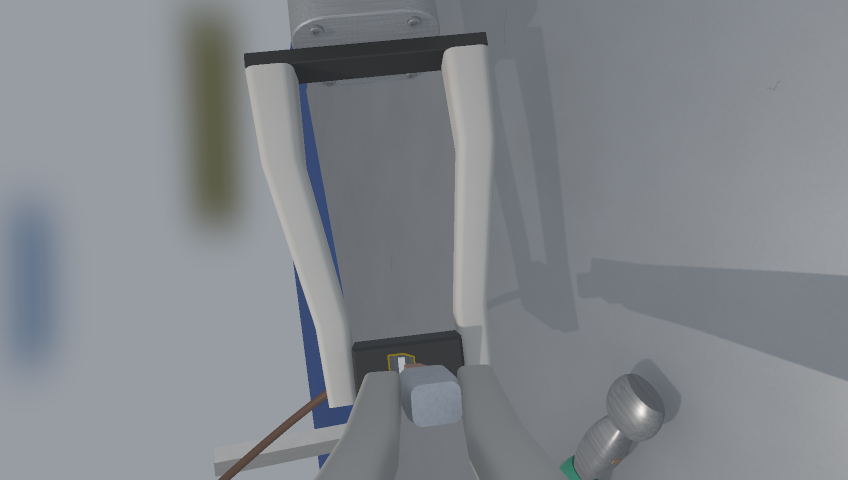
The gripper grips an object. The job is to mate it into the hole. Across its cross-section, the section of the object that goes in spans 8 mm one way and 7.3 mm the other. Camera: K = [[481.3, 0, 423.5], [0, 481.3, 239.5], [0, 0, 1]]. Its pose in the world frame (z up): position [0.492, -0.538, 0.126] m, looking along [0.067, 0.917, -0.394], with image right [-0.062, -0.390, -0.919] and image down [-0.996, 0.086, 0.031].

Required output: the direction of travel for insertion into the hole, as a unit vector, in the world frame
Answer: [0.00, 0.95, -0.32]
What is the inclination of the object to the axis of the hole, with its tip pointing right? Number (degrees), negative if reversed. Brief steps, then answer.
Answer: Tip at (417,377)
20 mm back along its center line: (429,393)
If it were straight, that would be at (422,394)
The difference has a component of 7.1 px right
At about 4.07 px/mm, that's 7.1 / 4.07 = 1.7 mm
Its tail end leans asin(1.7 / 20) = 5° that way, so its tip points left
Answer: -5
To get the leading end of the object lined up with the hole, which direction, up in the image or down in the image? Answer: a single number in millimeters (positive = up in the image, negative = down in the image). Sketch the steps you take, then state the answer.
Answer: Tip at (417,377), hole at (402,368)
Gap along the axis ≈ 14.5 mm
Pushed straight in, it lands at (414,367)
Its miss has a component of 0.2 px up in the image
Scale that way ≈ 3.22 px/mm
Offset = 0.2 / 3.22 = 0.1 mm
Answer: -0.1
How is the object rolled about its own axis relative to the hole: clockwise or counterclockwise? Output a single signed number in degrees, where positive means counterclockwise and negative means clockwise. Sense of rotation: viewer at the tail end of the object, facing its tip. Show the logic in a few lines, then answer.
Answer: Across its tip, its midline runs from (404,378) to (429,375)
Matched to the hole, that would run from (404,379) to (429,375)
So it's rolled about 2° clockwise
Answer: -2
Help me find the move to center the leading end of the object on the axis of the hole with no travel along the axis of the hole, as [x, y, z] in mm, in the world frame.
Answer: [0.2, 1.3, 3.7]
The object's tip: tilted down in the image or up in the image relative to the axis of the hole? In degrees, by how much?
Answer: 0°
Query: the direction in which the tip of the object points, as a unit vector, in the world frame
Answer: [0.00, 0.97, -0.24]
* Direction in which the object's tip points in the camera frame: [-0.16, 0.08, 0.98]
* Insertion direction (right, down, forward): [-0.07, 0.07, 0.99]
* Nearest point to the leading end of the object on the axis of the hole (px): (403,377)
